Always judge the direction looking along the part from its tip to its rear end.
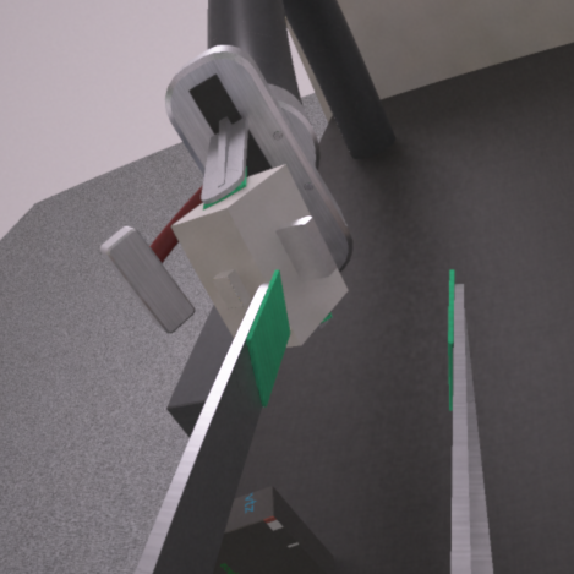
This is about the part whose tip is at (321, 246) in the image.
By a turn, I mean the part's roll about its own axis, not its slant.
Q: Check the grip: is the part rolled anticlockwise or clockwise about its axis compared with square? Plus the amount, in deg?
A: Clockwise, 8°
